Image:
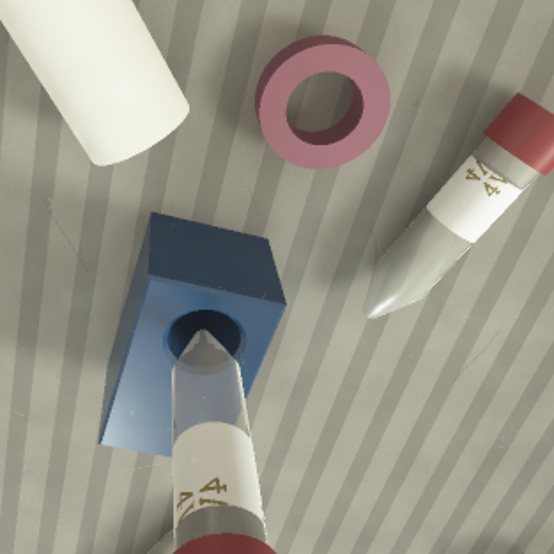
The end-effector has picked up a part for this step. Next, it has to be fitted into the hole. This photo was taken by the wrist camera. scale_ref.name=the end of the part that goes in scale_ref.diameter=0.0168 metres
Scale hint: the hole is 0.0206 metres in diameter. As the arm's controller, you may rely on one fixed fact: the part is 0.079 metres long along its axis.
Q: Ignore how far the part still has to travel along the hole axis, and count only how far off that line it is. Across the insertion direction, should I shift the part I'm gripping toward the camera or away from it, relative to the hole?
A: I should shift it away from the camera.
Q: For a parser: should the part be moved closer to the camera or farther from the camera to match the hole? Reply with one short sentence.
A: It should be moved farther from the camera.
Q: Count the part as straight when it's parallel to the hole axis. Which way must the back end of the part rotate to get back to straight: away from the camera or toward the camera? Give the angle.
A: Away from the camera, 2°
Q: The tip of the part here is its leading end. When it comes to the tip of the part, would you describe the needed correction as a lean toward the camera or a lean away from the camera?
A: Toward
